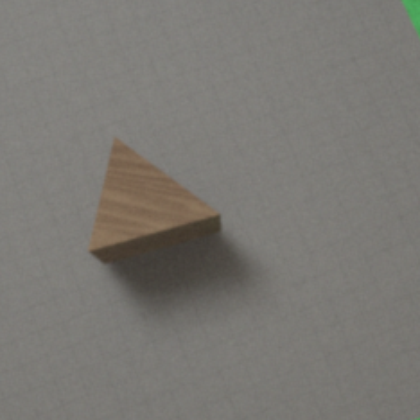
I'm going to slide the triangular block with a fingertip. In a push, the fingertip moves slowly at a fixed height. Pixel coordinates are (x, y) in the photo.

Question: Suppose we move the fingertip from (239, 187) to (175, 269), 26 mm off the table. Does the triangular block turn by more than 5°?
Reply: Yes.
